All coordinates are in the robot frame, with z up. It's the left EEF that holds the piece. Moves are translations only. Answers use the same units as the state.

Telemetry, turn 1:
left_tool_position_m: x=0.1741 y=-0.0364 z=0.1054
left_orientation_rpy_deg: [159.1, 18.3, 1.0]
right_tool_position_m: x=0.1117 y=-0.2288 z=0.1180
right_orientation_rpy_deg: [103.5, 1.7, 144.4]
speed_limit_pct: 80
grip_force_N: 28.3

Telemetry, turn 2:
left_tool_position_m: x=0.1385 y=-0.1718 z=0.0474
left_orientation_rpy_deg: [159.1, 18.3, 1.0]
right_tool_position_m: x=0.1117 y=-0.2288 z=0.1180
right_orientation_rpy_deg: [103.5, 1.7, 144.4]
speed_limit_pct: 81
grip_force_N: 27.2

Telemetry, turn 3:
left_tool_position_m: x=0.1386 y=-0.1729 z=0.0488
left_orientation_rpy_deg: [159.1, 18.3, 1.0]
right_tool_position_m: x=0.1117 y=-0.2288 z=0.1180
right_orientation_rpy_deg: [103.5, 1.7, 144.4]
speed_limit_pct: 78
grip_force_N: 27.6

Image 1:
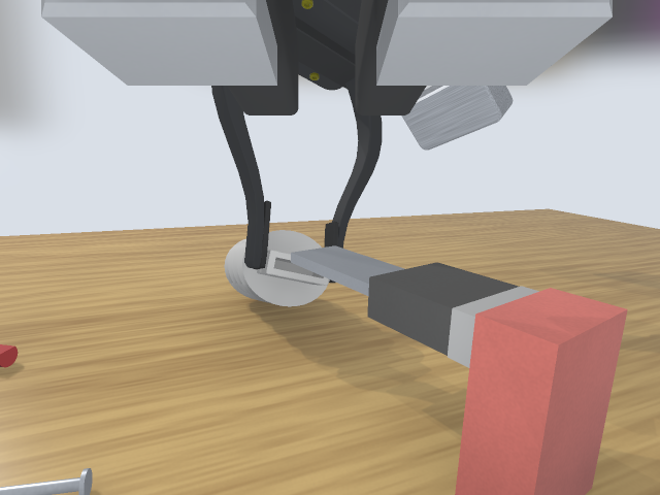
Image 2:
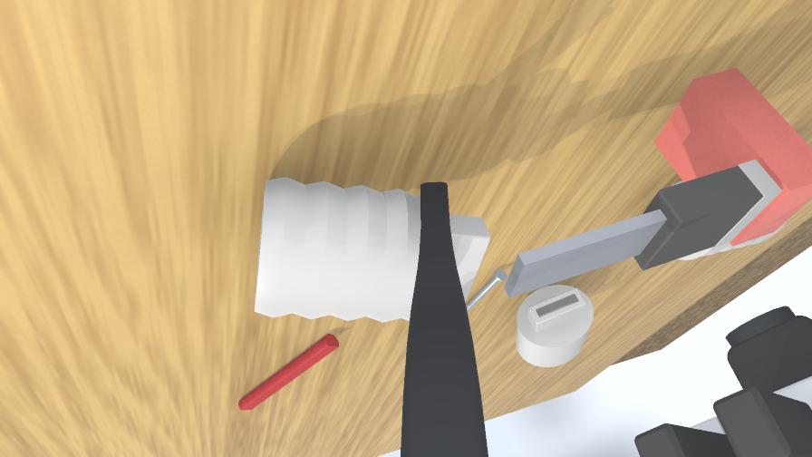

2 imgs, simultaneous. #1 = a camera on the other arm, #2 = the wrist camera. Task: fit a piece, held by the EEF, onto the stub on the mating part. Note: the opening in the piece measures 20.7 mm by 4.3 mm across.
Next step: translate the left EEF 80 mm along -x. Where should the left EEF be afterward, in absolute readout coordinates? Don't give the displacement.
x=0.0586 y=-0.1729 z=0.0488
